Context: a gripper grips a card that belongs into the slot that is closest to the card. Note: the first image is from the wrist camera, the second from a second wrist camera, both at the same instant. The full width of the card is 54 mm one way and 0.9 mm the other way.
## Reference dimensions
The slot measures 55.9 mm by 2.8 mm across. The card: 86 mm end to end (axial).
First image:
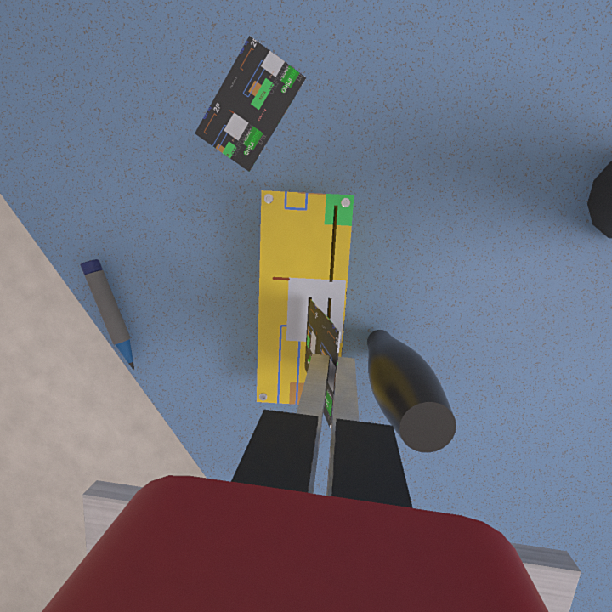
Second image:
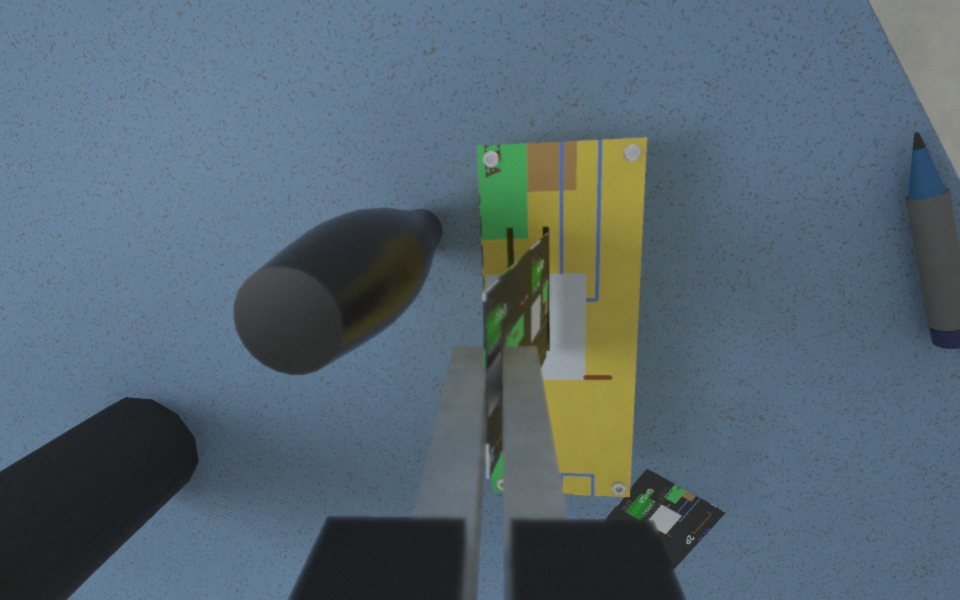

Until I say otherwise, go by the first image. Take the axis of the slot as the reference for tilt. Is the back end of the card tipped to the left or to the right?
right
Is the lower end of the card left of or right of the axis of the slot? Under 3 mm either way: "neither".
neither
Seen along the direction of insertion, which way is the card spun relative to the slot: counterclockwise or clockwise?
It's spun clockwise.
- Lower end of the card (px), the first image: (308, 334)
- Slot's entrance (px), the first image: (308, 332)
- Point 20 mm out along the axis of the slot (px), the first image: (307, 340)
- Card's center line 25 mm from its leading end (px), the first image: (314, 344)
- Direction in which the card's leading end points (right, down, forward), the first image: [-0.16, -0.21, 0.96]
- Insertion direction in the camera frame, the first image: [0.03, -0.21, 0.98]
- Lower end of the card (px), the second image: (546, 297)
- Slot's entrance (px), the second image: (546, 291)
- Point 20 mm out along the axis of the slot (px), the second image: (546, 305)
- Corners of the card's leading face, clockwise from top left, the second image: (546, 236), (548, 236), (546, 353), (544, 353)
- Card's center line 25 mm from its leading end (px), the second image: (534, 316)
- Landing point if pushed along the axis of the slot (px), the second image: (546, 292)
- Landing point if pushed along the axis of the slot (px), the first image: (308, 331)
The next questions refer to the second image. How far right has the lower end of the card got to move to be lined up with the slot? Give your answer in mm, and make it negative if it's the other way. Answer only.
-0.1
